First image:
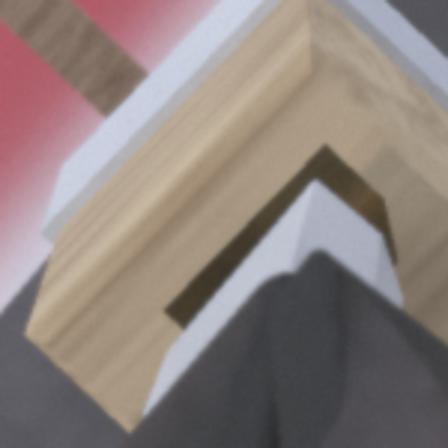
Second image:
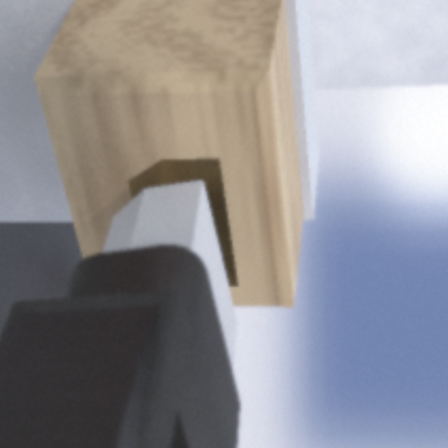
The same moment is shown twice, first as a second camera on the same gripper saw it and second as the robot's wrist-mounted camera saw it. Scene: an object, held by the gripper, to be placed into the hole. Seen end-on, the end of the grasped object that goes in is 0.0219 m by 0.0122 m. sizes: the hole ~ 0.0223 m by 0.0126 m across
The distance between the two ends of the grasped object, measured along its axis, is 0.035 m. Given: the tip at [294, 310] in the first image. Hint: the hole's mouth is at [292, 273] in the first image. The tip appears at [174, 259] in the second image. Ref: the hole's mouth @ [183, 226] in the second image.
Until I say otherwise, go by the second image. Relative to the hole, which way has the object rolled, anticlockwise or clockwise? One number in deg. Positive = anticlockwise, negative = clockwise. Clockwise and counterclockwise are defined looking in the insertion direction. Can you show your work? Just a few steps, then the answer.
Across its tip, its midline runs from [128, 266] to [220, 253]
Matched to the hole, that would run from [127, 262] to [221, 256]
So it's rolled about 6° anticlockwise
=> 6
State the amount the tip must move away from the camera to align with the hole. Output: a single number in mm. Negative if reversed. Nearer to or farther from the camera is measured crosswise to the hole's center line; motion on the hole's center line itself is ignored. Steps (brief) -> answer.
The second image: tip at [174, 259], hole at [183, 226]
The first image: tip at [294, 310], hole at [292, 273]
Let g be the gap along the axis, d the offset away from the second image's camera, and s the offset to the right in the second image
s ≈ -0.1 mm
In the second image it looks 4.4 mm out along the axis: 0.67 g + 0.75 d = 4.4
In the first image it looks 0.1 mm across the axis (right is positive): 0.9 d - 0.43 s = 0.1
Solving: g = 6.5 mm, d = 0.1 mm
=> -0.1
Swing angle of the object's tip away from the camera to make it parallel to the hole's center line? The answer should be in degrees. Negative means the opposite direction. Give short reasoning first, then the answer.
If it were straight, the object would be seen about 44° from end-on
It's seen about 34° from end-on
Its back end leans 44 - 34 = 10° nearer to the camera, so its tip points further from the camera
=> -10
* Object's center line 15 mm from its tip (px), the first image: [267, 416]
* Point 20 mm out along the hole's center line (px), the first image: [297, 397]
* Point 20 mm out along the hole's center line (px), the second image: [155, 336]
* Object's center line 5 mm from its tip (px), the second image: [170, 282]
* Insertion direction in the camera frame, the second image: [0.10, -0.60, 0.79]
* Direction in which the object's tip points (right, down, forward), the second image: [0.03, -0.48, 0.88]
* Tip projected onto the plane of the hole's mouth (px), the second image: [182, 226]
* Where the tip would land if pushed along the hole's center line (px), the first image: [293, 273]
